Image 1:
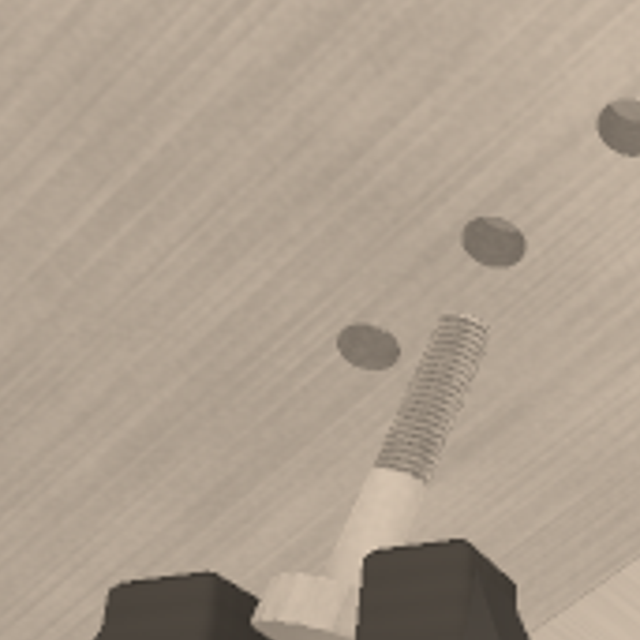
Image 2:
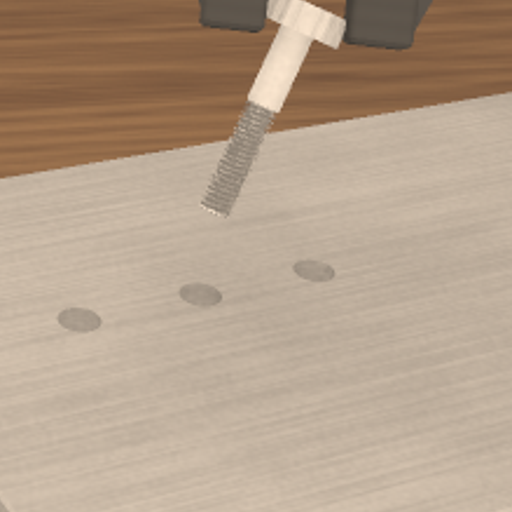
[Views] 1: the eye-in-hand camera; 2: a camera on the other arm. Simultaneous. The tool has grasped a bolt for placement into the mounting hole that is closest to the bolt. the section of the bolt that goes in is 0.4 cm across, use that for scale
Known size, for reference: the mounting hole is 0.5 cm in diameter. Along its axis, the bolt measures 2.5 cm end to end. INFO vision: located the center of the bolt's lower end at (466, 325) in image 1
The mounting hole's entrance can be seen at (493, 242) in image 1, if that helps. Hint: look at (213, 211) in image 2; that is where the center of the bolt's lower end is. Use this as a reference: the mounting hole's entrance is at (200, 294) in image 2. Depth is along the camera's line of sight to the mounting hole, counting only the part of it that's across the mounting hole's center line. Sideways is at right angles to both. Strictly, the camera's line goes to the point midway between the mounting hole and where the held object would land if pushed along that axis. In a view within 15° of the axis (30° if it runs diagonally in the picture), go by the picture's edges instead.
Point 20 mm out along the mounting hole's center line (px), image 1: (437, 395)
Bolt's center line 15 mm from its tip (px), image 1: (387, 505)
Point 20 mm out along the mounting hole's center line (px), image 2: (222, 140)
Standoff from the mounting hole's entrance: 11 mm
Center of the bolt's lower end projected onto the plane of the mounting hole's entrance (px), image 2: (202, 291)
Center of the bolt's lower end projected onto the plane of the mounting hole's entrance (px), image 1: (494, 249)
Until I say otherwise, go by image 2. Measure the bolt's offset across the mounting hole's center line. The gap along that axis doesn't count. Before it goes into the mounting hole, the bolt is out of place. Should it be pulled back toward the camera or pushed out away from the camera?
Pulled back
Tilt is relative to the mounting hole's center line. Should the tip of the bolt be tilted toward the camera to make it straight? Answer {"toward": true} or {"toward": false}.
{"toward": false}
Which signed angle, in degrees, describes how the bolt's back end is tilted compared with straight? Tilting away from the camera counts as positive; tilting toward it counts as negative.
+23°
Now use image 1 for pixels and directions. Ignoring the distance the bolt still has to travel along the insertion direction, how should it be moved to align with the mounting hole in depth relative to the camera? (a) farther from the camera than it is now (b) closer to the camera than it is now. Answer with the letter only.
b
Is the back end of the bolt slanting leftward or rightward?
It slants leftward.
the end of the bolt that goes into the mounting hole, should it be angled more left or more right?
left
